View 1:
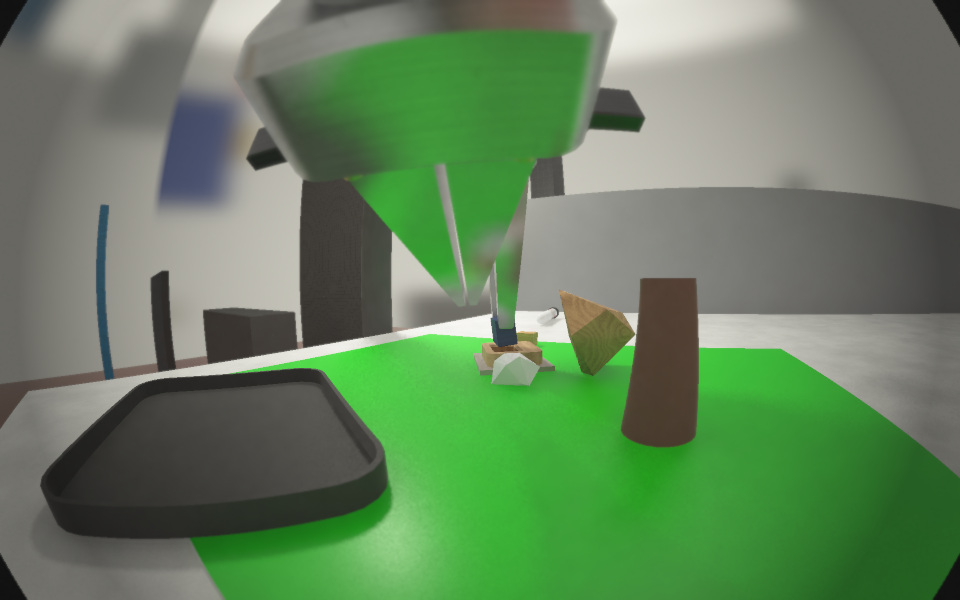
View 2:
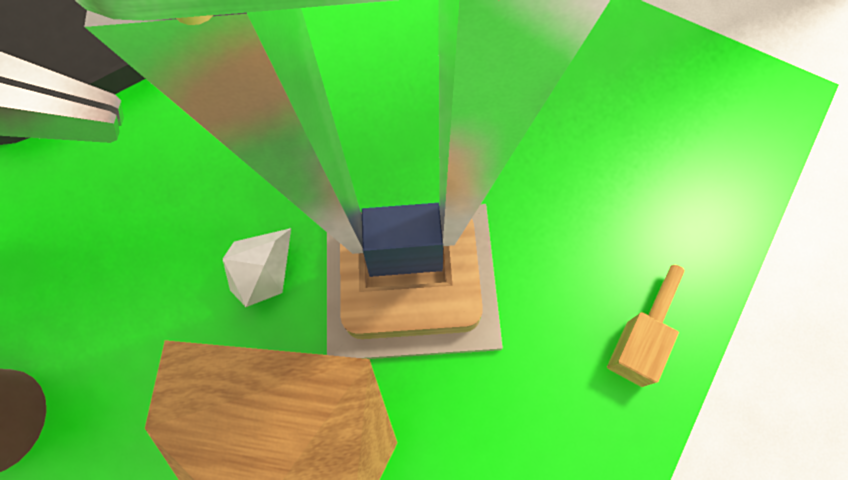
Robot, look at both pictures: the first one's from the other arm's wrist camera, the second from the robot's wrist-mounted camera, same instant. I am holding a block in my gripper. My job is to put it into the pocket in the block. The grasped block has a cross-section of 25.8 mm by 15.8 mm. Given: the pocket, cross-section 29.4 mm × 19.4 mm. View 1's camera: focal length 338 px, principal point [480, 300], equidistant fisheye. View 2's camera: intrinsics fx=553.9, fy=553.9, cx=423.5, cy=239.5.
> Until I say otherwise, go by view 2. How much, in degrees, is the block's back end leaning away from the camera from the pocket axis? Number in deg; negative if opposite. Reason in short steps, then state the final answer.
Leading end at [404, 254]
20 mm back along its center line: [401, 227]
If it were straight, that would be at [401, 234]
The difference has a component of 6.4 px farther from the camera
At about 2.84 px/mm, that's 6.4 / 2.84 = 2.3 mm
Its back end leans asin(2.3 / 20) = 7° that way, so its leading end points closer to the camera
Answer: 7

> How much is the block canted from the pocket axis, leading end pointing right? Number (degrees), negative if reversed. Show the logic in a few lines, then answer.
Leading end at [404, 254]
20 mm back along its center line: [401, 227]
If it were straight, that would be at [401, 234]
The difference has a component of 1.3 px right
At about 3.07 px/mm, that's 1.3 / 3.07 = 0.4 mm
Its back end leans asin(0.4 / 20) = 1° that way, so its leading end points left
Answer: -1
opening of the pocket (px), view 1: [505, 347]
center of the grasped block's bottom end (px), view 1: [505, 343]
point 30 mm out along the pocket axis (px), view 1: [504, 311]
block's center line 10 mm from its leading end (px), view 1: [503, 331]
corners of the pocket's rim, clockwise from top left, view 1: [491, 344], [513, 343], [520, 350], [496, 351]
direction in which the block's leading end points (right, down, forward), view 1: [0.13, 0.99, 0.05]
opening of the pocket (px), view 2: [404, 257]
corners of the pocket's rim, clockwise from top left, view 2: [363, 235], [442, 230], [446, 280], [364, 286]
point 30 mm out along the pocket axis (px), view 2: [399, 226]
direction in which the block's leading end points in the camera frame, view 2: [0.02, 0.46, 0.89]
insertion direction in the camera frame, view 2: [0.02, 0.36, 0.93]
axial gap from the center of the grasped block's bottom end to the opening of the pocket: 3.6 mm
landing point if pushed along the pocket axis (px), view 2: [405, 257]
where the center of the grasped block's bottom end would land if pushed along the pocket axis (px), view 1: [505, 347]
